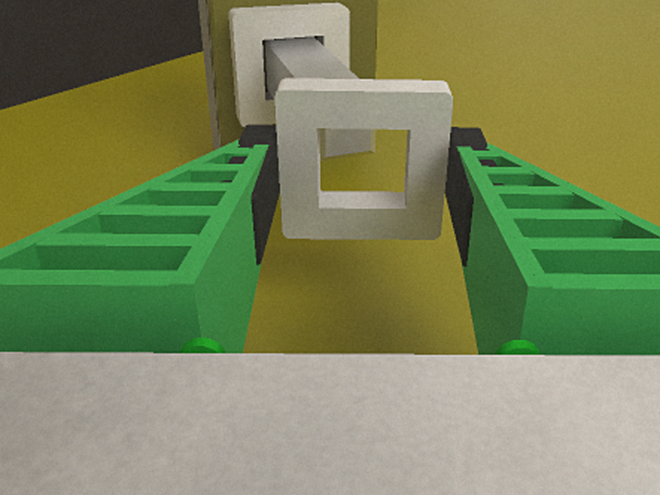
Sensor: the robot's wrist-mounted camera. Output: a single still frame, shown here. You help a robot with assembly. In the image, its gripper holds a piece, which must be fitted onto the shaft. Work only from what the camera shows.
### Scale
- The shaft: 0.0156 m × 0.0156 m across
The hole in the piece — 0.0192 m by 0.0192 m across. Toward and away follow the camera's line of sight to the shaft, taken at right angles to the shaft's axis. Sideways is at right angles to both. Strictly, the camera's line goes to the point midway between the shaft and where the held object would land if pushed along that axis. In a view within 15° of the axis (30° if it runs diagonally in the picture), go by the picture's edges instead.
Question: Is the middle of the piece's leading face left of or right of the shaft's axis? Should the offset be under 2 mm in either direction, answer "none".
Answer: none
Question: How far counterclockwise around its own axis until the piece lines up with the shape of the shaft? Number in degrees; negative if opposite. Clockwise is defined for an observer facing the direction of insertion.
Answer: -1
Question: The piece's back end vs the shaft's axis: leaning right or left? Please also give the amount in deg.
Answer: 17 degrees left
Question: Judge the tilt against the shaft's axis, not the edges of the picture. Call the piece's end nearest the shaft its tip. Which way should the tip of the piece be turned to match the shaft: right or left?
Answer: Left
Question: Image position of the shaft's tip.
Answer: x=348, y=132
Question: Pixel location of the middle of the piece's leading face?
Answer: x=363, y=154
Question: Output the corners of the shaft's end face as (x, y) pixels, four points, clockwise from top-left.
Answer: x=325, y=112, x=372, y=106, x=370, y=150, x=325, y=157
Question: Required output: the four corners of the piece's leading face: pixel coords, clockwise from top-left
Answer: x=278, y=77, x=449, y=80, x=436, y=222, x=286, y=220
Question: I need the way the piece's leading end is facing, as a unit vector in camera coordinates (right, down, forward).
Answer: [-0.02, -0.46, 0.89]
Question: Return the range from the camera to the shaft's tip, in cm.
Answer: 14.2 cm
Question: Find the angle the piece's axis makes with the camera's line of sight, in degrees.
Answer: 27
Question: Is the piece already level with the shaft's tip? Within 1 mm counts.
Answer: no
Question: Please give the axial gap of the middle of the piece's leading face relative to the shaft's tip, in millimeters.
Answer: 11.7
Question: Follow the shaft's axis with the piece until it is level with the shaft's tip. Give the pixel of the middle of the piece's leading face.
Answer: x=345, y=133
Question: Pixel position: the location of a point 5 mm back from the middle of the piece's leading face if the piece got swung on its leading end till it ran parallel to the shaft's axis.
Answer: x=371, y=164
